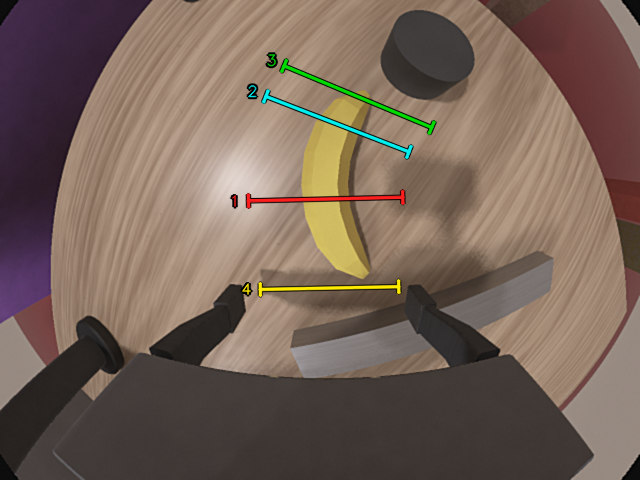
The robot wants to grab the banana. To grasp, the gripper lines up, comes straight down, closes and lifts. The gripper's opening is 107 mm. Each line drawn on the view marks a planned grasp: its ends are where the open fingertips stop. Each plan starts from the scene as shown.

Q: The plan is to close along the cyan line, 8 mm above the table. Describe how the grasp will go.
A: It's held firmly, and lifts cleanly.

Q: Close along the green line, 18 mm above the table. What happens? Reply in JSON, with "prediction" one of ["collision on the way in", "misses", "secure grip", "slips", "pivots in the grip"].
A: {"prediction": "slips"}

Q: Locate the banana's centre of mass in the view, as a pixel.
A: (335, 184)

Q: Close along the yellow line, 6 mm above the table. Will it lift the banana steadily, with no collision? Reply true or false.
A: false
